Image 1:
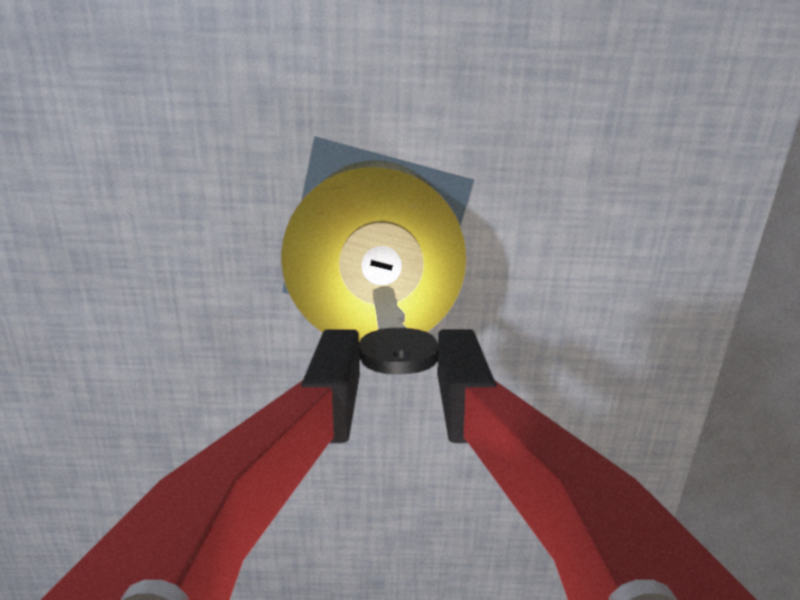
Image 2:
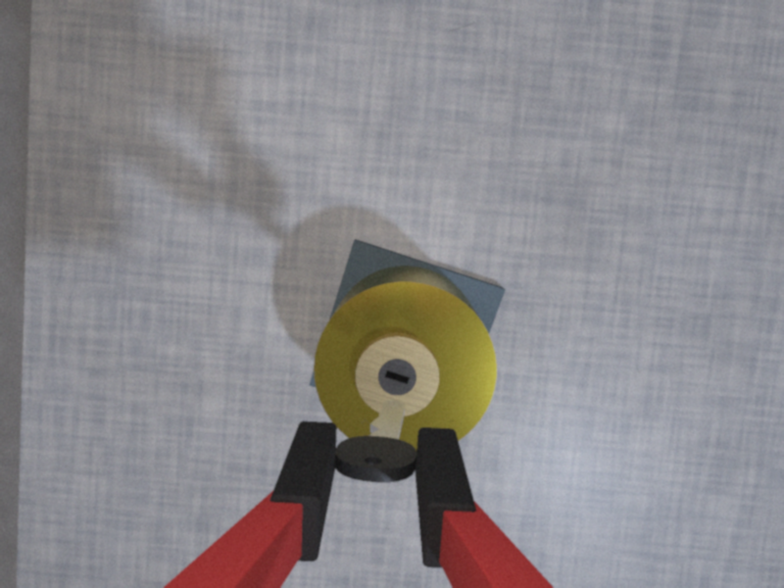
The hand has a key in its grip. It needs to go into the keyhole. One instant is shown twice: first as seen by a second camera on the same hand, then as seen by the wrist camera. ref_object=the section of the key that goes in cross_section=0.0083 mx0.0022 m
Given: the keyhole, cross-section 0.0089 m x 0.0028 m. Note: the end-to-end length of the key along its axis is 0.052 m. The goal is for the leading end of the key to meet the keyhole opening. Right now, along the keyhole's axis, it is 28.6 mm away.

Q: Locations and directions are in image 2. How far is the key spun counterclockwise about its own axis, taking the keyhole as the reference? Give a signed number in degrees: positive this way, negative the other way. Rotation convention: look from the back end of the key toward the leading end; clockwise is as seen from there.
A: 15
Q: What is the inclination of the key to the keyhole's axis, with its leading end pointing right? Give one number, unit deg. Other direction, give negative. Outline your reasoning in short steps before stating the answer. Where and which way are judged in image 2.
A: Leading end at (392, 403)
50 mm back along its center line: (371, 470)
If it were straight, that would be at (387, 487)
The difference has a component of 16.5 px left
At about 4.47 px/mm, that's 16.5 / 4.47 = 3.7 mm
Its back end leans asin(3.7 / 50) = 4° that way, so its leading end points right
=> 4
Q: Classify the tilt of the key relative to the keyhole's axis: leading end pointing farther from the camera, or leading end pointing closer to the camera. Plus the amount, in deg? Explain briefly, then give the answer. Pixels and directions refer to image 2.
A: If it were straight, the key would be seen about 22° from end-on
It's seen about 18° from end-on
Its back end leans 22 - 18 = 4° closer to the camera, so its leading end points farther from the camera
=> 4° farther
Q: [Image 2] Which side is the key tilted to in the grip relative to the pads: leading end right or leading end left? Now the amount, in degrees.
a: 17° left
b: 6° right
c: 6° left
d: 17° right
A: b
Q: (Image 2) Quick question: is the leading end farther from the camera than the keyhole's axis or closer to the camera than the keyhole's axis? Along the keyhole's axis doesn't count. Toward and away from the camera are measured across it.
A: closer
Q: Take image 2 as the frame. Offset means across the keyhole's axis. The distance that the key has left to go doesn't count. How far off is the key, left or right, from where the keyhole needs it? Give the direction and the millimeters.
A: 1.0 mm left
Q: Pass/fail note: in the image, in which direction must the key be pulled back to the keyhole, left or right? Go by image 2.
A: Right
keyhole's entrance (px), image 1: (381, 265)
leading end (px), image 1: (384, 289)
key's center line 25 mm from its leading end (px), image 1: (392, 320)
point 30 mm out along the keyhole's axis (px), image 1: (381, 287)
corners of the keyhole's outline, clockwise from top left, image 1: (370, 258), (394, 264), (392, 272), (368, 266)
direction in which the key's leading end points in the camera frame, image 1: [-0.10, -0.38, 0.92]
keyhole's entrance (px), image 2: (397, 377)
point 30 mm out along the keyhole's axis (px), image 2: (395, 408)
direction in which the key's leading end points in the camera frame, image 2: [0.10, -0.11, 0.99]
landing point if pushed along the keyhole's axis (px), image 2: (394, 374)
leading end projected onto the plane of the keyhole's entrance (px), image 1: (384, 267)
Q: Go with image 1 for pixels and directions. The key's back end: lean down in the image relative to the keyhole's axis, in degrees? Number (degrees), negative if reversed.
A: 4
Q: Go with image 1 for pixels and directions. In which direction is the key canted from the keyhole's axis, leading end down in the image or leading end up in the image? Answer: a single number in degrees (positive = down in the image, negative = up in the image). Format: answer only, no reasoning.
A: -4
